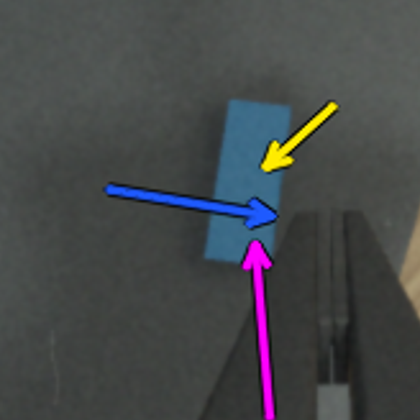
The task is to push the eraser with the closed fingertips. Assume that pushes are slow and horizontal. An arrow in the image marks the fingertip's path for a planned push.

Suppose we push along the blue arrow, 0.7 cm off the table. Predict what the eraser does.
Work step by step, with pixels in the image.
The push goes from (109, 189) to (271, 216).
In the image, it goes mostly right.
The center of mass is at (249, 181).
The push's line passes below the center of mass.
Pushing right, below the center of mass, turns it counterclockwise.
Answer: It slides, and turns counterclockwise by about 50° (seen from above).
